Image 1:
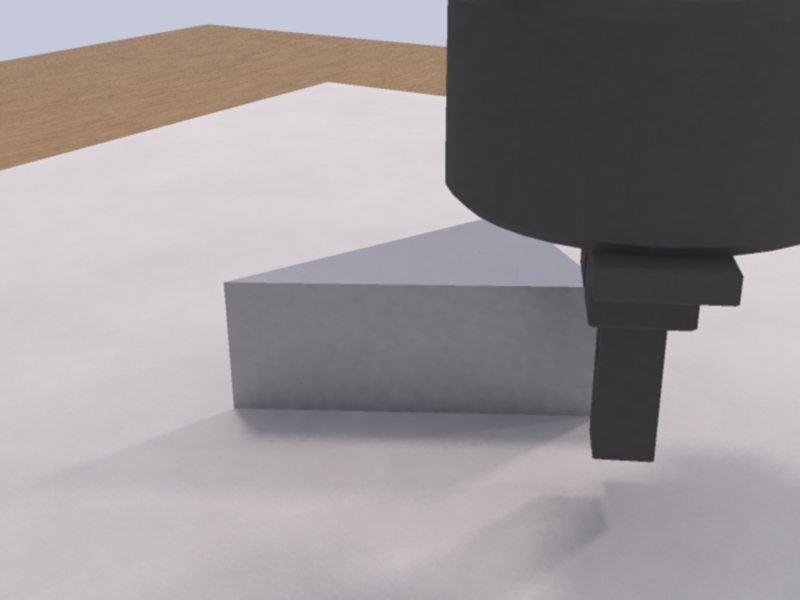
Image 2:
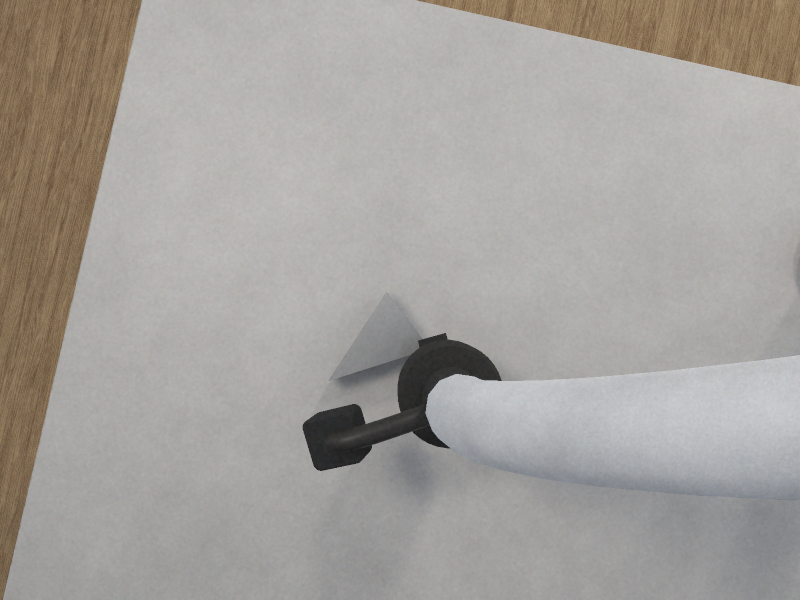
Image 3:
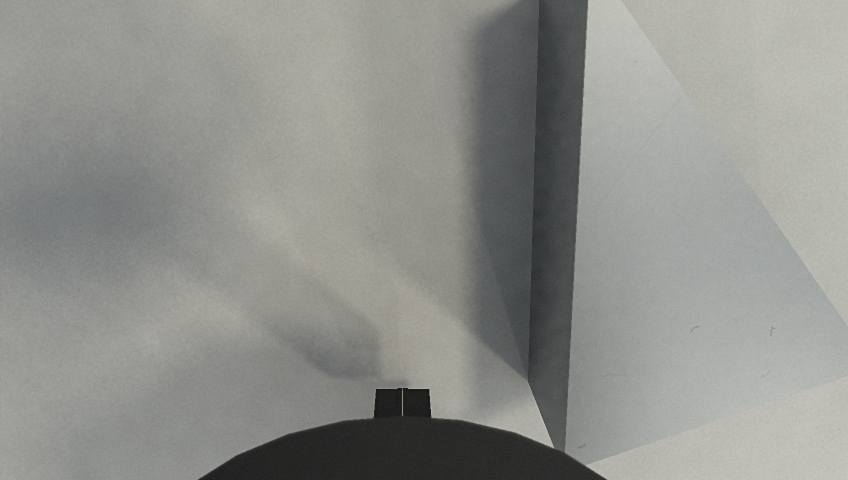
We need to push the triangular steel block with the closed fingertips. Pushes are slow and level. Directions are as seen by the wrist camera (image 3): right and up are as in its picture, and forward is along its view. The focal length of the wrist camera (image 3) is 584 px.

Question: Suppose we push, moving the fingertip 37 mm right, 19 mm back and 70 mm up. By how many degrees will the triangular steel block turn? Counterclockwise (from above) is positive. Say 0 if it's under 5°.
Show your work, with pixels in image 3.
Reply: The push goes from (402, 411) to (579, 93).
In image 3, it goes mostly up.
The center of mass is at (642, 259). Projected to the push's height, it's at (629, 247).
The push's line passes left of the center of mass.
Pushing up, left of the center of mass, turns it clockwise.
Answer: -19
